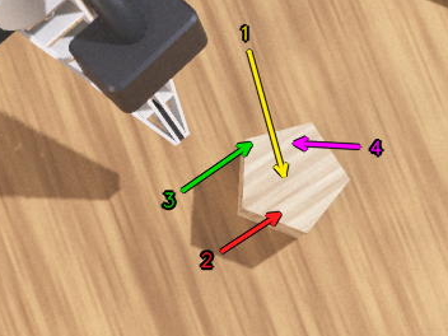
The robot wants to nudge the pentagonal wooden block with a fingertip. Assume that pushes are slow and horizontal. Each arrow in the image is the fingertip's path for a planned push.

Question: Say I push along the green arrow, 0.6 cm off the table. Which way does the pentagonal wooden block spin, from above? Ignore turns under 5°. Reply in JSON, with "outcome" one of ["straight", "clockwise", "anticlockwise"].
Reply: {"outcome": "clockwise"}

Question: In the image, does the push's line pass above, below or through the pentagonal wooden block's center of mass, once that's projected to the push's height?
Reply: Above it

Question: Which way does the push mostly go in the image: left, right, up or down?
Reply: right

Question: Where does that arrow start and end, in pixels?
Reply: From (183, 190) to (249, 144)
